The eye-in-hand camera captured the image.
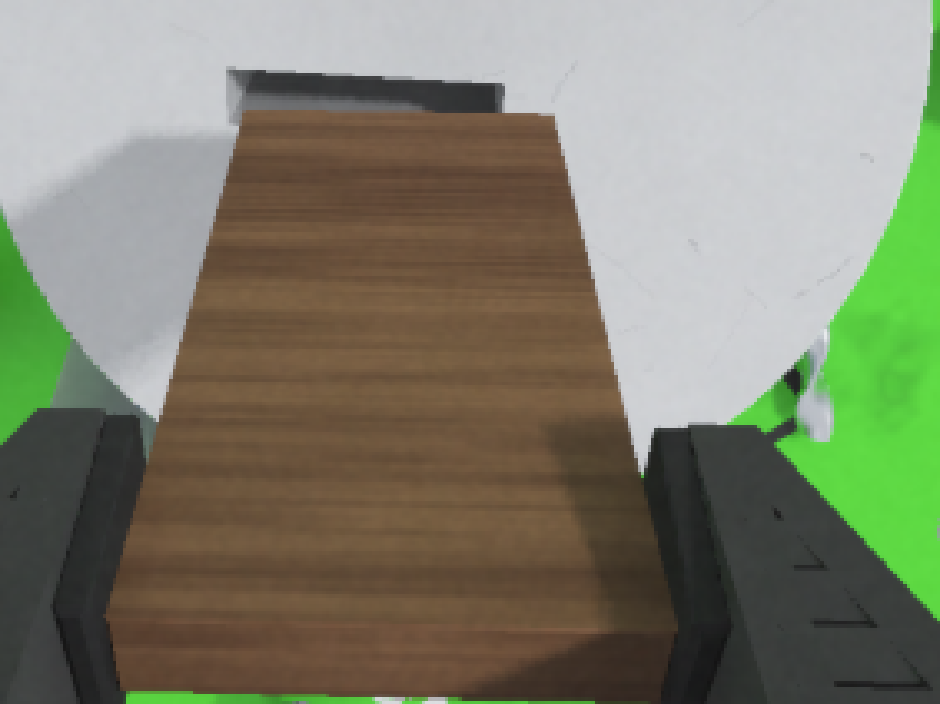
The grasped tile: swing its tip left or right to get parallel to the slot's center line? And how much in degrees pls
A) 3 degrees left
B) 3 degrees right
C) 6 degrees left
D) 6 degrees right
B

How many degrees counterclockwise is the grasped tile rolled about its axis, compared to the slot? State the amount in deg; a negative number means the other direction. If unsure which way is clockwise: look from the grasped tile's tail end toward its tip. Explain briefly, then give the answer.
Across its tip, its midline runs from (246, 136) to (550, 141)
Matched to the slot, that would run from (246, 132) to (549, 146)
So it's rolled about 2° counterclockwise
Answer: 2

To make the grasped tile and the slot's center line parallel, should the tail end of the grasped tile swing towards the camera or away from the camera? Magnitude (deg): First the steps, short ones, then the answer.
If it were straight, the grasped tile would be seen about 17° from end-on
It's seen about 23° from end-on
Its tail end leans 23 - 17 = 6° away from the camera, so its tip points towards the camera
Answer: towards, 6 degrees

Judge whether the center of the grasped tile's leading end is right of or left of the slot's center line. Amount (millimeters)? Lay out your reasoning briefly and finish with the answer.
Tip at (398, 139), slot at (364, 104)
Gap along the axis ≈ 14.8 mm
Pushed straight in, it lands at (403, 96)
Its miss has a component of 37.3 px right
Scale that way ≈ 9.36 px/mm
Offset = 37.3 / 9.36 = 4.0 mm
Answer: right, 4.0 mm

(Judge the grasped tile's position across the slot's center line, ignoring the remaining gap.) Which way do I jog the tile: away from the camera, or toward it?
away

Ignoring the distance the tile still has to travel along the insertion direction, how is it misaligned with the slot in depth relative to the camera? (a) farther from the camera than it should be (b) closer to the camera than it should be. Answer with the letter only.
b
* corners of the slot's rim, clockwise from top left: (225, 68), (505, 84), (499, 140), (227, 124)
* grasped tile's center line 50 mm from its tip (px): (392, 450)
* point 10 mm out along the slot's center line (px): (357, 133)
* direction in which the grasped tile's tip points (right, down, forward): [0.03, -0.63, 0.78]
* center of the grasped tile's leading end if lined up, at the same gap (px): (354, 148)
